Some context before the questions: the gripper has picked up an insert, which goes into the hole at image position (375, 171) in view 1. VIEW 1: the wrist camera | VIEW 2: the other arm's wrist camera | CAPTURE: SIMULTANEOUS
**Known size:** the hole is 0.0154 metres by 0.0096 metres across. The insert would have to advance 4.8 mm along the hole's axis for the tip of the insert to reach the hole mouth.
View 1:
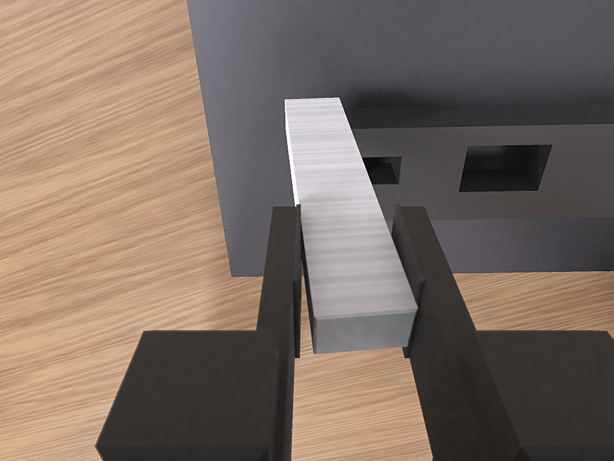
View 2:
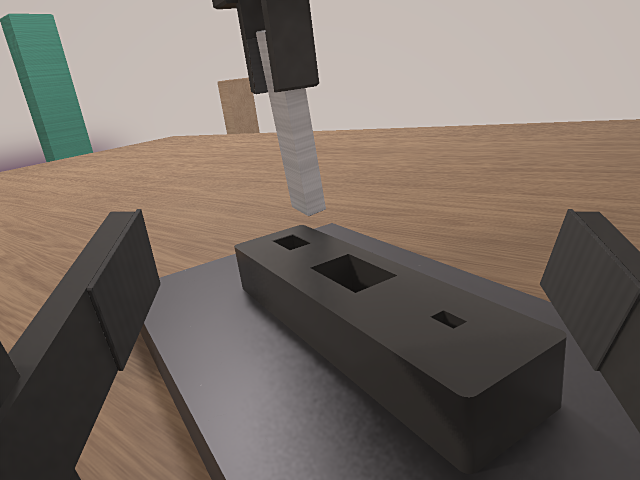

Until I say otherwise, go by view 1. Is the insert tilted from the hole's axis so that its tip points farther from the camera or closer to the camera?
closer
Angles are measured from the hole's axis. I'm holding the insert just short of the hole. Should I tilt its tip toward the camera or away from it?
Away from the camera.
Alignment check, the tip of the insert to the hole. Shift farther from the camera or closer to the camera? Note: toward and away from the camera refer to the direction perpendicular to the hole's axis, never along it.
farther
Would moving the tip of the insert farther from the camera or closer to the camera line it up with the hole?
farther
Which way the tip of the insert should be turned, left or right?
It should be turned to the right.
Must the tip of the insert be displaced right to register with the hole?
yes
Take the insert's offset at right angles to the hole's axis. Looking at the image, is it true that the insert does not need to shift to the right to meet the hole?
No
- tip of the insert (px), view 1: (311, 113)
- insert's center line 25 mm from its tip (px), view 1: (322, 159)
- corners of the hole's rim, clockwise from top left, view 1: (352, 158), (401, 157), (398, 184), (351, 185)
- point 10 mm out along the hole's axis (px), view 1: (380, 186)
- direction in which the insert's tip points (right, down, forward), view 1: [-0.10, -0.64, 0.76]
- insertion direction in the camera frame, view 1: [0.00, -0.56, 0.83]
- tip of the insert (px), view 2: (308, 208)
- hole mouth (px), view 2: (291, 241)
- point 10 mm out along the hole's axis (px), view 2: (287, 218)
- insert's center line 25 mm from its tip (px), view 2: (298, 156)
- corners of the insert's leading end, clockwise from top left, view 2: (292, 207), (309, 201), (326, 209), (308, 217)
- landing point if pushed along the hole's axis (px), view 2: (310, 218)
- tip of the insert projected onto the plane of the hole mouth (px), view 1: (311, 108)
